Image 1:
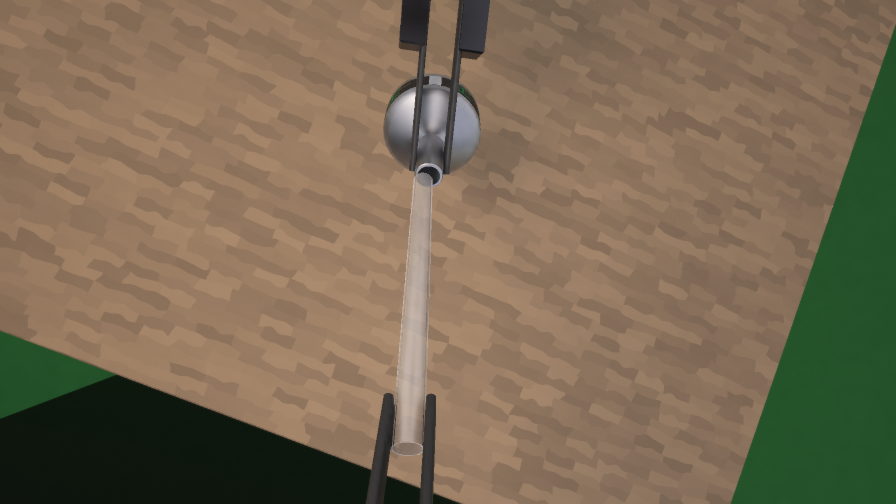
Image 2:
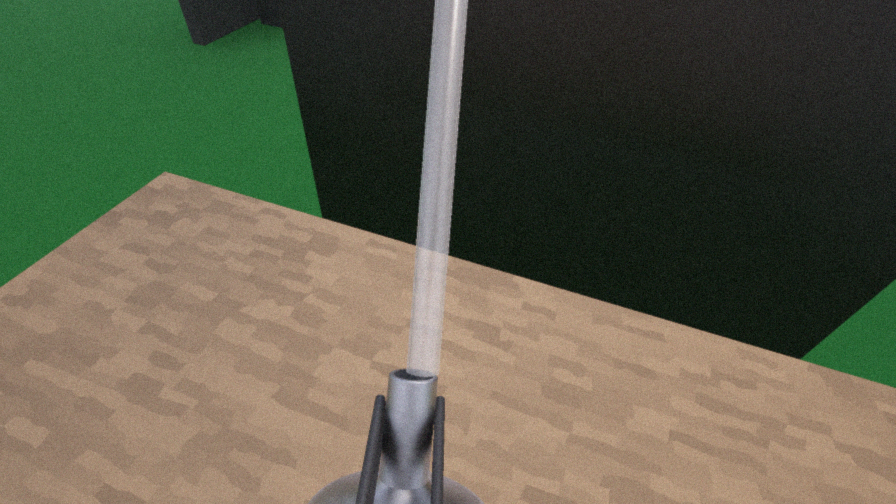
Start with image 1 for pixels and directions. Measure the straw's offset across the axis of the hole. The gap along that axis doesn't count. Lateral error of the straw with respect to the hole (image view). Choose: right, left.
Left

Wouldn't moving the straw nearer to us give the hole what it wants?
Yes

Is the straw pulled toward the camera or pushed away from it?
pushed
